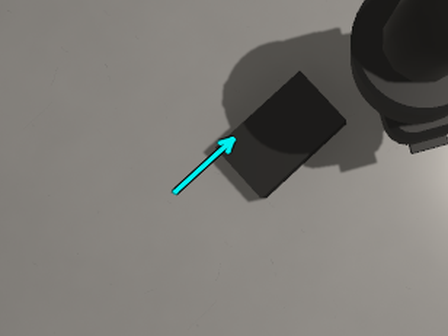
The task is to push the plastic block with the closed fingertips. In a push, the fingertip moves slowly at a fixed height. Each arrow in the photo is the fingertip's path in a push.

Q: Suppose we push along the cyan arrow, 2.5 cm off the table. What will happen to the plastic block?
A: It slides, and turns clockwise by about 15° (seen from above).
